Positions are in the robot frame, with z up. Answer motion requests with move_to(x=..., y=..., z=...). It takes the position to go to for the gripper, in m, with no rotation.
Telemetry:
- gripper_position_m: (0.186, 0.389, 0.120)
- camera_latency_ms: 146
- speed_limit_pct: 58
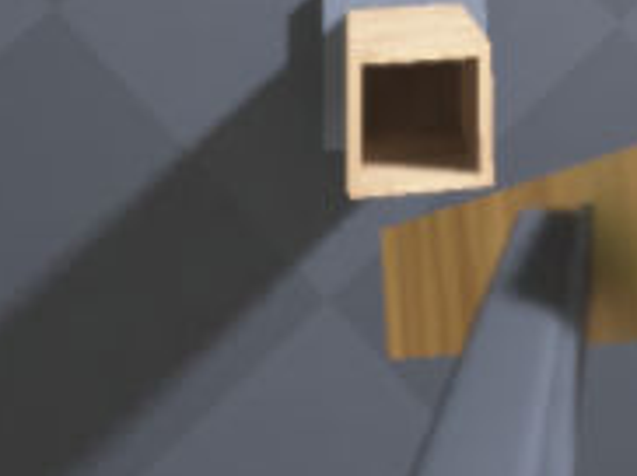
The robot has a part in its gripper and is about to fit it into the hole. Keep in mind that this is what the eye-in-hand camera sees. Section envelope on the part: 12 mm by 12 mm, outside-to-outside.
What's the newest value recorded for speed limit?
58%

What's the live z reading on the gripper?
0.120 m
